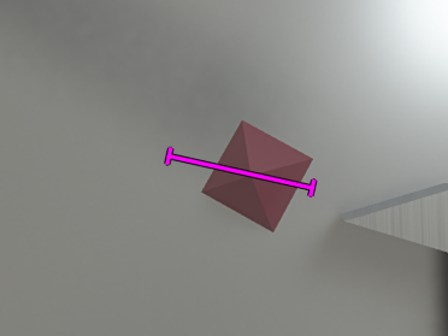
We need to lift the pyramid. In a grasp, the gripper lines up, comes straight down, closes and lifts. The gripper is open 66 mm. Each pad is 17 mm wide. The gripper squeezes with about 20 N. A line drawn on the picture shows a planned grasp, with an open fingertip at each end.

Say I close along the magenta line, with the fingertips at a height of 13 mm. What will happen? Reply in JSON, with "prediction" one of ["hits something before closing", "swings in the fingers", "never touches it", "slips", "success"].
{"prediction": "slips"}
